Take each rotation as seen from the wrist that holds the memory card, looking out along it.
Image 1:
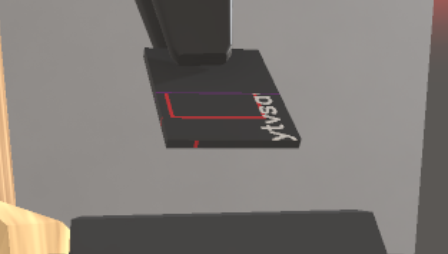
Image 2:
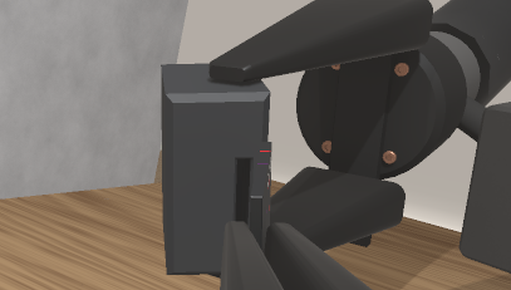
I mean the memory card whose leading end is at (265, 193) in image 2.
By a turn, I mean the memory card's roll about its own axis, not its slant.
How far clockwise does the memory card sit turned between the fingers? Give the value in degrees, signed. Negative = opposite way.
-5
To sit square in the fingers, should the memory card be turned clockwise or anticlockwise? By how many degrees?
5° clockwise
